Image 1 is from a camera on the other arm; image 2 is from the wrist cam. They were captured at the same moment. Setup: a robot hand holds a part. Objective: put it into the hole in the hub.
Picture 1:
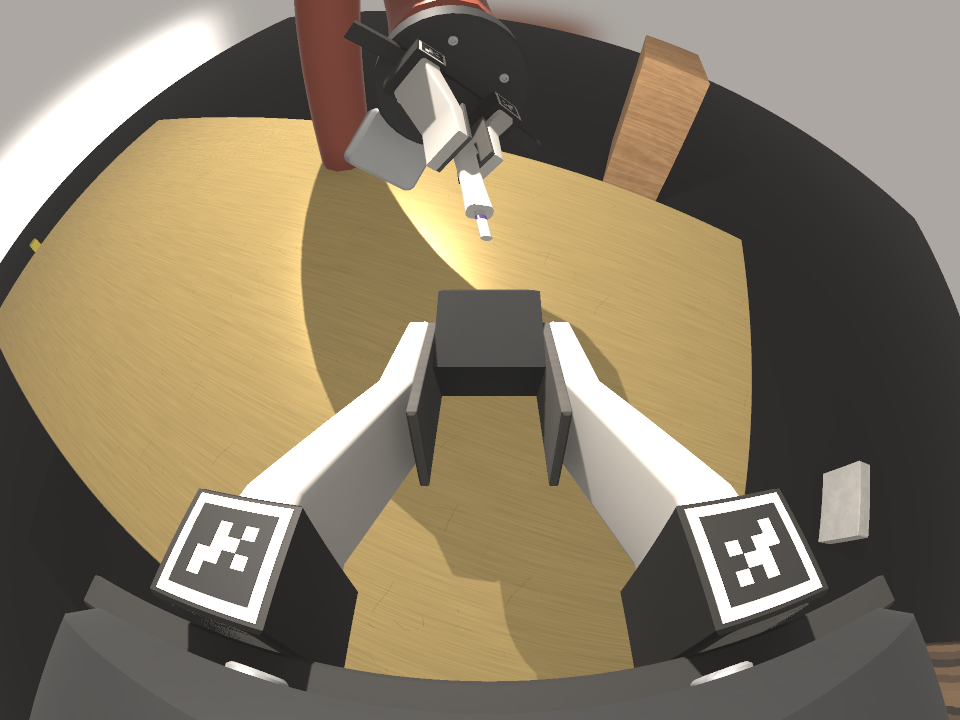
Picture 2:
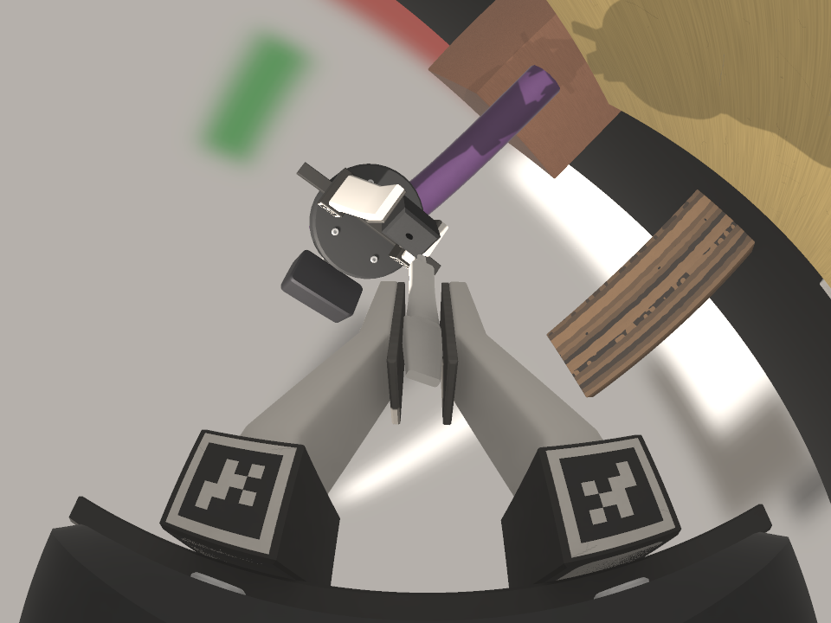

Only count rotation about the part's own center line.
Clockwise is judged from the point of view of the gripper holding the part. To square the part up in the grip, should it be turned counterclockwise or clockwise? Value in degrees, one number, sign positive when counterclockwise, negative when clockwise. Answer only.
24
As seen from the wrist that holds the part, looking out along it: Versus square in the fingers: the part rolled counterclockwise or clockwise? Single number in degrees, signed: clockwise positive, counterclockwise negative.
24
